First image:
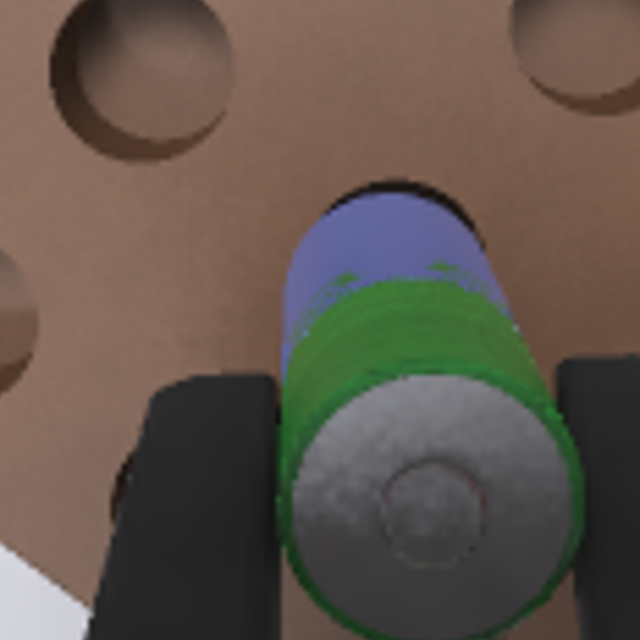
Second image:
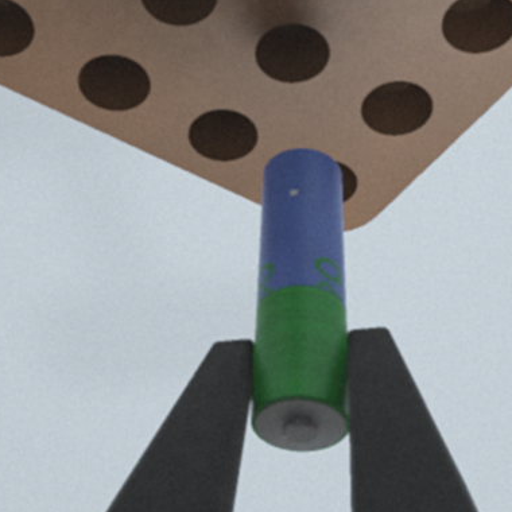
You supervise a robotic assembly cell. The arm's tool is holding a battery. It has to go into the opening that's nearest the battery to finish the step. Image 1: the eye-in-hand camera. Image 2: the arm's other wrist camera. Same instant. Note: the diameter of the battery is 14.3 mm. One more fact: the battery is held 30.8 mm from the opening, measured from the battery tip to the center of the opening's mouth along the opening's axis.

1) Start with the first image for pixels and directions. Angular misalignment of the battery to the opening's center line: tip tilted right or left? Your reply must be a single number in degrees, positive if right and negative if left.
-2
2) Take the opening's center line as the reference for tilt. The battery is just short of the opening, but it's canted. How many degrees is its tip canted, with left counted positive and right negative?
+2°
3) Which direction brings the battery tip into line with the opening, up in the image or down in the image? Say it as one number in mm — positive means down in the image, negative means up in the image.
4
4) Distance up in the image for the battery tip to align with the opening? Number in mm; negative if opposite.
-4
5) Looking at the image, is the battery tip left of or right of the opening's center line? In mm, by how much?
1 mm left
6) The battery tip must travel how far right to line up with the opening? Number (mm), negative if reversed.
1
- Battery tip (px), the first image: (388, 295)
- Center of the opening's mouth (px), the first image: (395, 270)
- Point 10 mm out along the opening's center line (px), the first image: (395, 295)
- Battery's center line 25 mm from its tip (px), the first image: (406, 381)
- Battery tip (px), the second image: (302, 175)
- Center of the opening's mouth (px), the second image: (292, 54)
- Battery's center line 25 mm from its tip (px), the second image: (301, 285)
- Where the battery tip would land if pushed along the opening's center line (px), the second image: (297, 70)
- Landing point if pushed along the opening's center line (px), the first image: (387, 220)
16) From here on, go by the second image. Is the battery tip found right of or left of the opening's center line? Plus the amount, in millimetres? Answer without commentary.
1 mm right
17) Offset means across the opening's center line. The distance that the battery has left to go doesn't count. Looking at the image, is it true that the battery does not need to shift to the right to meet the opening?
Yes
